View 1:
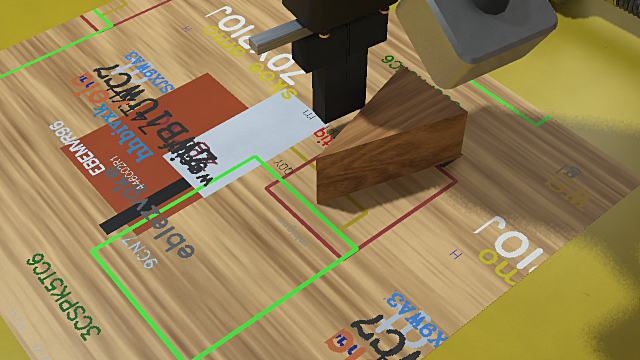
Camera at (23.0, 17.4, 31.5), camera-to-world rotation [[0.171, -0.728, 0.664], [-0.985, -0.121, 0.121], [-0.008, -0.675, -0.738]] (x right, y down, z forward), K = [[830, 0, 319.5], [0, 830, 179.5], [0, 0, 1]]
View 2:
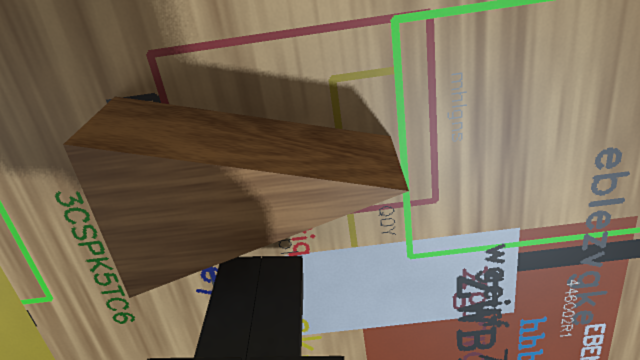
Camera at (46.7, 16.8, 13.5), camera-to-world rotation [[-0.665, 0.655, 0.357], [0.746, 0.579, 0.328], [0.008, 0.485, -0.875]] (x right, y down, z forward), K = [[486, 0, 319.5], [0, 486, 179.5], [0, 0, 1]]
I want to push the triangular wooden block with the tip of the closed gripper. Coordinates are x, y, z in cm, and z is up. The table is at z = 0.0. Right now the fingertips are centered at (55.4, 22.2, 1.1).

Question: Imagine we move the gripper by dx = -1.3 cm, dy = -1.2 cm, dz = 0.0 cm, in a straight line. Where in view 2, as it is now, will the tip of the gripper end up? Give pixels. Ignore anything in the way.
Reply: (259, 221)

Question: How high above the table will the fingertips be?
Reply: 1.1 cm

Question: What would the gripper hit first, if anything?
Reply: The triangular wooden block
